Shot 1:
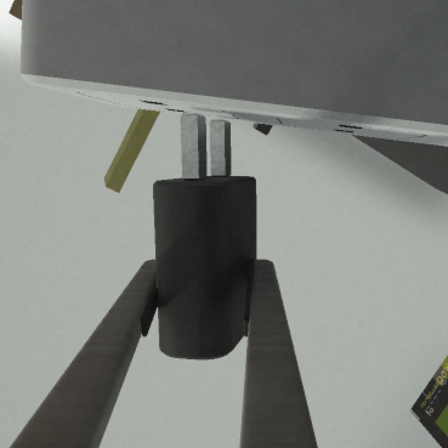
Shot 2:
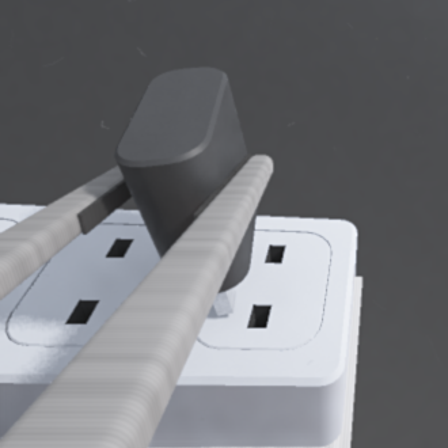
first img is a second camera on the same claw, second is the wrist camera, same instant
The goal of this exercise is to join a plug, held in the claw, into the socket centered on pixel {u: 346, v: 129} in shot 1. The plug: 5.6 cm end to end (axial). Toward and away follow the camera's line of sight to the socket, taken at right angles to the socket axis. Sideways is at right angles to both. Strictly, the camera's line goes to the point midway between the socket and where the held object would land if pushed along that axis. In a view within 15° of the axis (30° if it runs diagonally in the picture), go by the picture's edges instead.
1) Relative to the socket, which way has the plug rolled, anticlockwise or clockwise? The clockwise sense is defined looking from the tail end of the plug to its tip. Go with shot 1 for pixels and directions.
anticlockwise

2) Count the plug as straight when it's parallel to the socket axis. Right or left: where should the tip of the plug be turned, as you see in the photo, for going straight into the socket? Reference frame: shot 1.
right

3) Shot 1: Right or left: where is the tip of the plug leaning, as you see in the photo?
left

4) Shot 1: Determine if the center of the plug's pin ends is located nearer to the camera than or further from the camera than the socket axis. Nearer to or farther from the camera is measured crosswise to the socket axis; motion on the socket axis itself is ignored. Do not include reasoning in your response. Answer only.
further

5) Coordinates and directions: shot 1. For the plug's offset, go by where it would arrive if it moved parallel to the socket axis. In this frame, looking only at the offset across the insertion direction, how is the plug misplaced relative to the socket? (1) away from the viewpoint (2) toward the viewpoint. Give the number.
1

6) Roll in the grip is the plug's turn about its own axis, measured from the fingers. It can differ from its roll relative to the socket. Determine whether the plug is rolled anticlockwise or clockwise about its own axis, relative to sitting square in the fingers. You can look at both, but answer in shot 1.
anticlockwise

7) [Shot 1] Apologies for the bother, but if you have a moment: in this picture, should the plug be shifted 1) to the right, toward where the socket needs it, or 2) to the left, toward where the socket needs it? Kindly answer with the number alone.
1

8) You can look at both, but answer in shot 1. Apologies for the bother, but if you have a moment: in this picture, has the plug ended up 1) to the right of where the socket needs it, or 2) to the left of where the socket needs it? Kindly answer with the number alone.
2

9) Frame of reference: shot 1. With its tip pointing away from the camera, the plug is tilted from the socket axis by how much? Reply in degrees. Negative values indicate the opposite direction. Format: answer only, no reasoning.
+1
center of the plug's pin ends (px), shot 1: (207, 117)
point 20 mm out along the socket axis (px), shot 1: (335, 210)
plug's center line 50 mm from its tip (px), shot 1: (212, 311)
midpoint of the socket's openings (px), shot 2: (102, 278)
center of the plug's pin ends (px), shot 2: (232, 273)
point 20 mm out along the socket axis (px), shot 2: (83, 226)
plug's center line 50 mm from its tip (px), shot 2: (183, 131)
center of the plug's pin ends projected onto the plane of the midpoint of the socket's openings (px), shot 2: (233, 276)
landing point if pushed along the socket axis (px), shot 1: (208, 112)
